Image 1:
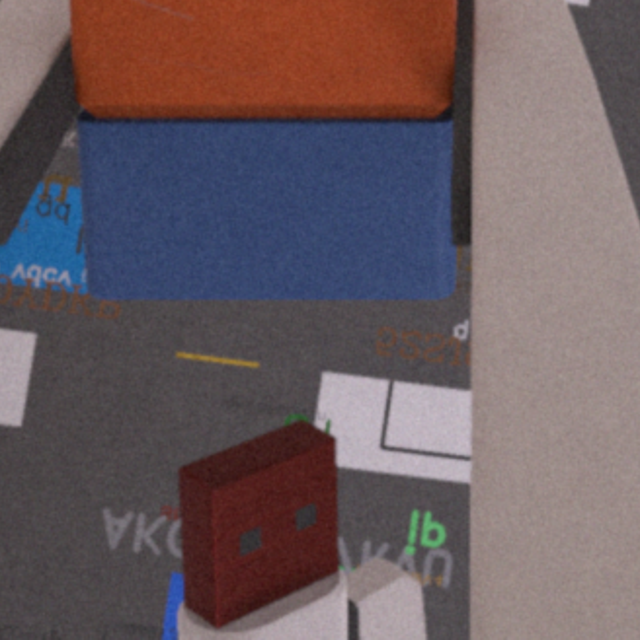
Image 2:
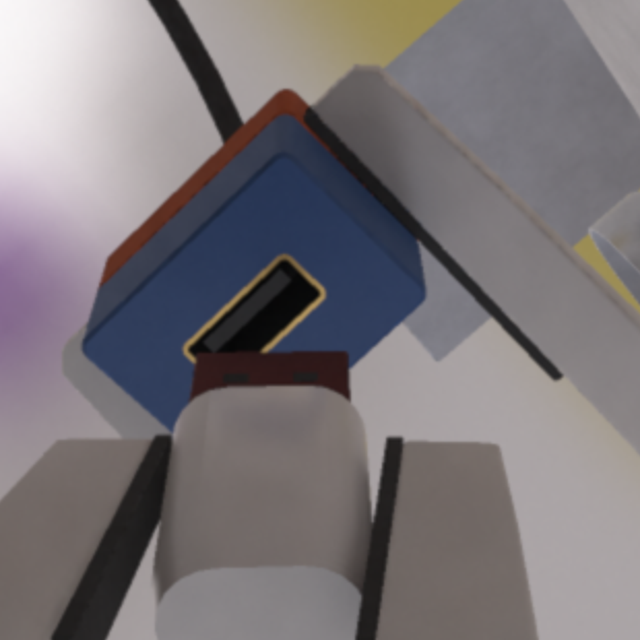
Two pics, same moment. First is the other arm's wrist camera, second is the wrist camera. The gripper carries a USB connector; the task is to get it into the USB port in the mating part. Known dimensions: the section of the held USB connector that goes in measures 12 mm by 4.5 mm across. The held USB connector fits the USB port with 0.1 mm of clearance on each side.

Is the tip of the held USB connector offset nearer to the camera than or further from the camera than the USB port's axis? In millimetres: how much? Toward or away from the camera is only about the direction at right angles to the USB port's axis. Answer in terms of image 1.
0.2 mm nearer
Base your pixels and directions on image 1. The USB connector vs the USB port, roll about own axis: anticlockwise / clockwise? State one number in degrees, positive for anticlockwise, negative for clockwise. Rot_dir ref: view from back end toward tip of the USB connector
-43.4
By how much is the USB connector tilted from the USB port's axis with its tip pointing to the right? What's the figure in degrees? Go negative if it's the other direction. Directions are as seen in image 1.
0.1
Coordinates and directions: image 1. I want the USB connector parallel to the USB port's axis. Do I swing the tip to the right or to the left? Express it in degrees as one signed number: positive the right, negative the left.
-0.1
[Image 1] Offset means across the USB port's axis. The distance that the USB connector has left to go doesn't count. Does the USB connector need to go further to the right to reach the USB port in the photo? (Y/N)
Y
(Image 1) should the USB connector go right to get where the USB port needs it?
yes
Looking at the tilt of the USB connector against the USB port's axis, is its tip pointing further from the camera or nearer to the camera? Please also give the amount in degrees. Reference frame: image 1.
0.0 degrees
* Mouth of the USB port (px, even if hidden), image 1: (283, 253)
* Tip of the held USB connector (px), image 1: (258, 451)
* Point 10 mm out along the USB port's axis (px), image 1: (286, 376)
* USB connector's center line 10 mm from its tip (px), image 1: (262, 567)
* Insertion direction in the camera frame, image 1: [0.00, -0.97, -0.26]
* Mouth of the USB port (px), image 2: (254, 321)
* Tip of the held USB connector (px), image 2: (273, 377)
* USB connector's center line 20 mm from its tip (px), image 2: (268, 484)
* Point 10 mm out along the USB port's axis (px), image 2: (251, 364)
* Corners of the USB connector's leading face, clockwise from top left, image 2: (195, 352), (348, 349), (349, 401), (198, 404)
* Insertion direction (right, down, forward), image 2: [-0.08, -0.44, 0.90]
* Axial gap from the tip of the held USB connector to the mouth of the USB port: 16.0 mm
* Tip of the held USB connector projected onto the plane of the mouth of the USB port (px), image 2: (276, 307)
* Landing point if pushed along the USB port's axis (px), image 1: (251, 255)
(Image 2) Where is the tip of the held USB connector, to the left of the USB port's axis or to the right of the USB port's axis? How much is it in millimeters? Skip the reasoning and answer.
1.8 mm right
